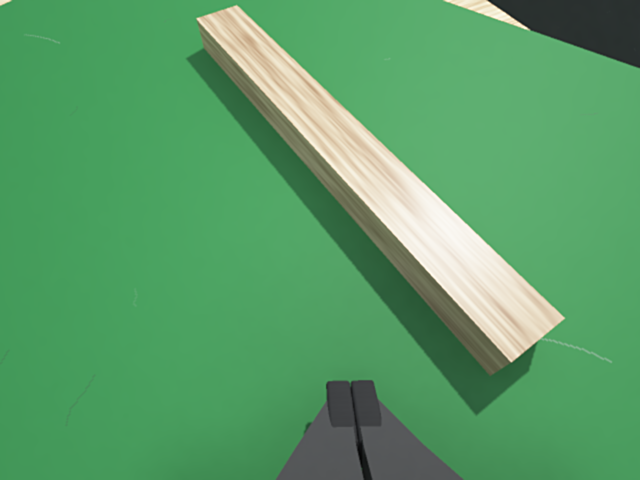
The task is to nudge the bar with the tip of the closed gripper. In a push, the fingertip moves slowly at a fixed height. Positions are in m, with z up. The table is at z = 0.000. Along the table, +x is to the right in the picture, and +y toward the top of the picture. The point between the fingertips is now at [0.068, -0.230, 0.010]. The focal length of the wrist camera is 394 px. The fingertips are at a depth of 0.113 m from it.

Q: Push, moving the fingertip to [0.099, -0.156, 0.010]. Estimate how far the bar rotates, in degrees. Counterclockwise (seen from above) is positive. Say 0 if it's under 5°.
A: 16

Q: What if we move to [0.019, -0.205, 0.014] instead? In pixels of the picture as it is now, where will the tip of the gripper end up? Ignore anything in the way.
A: [188, 303]
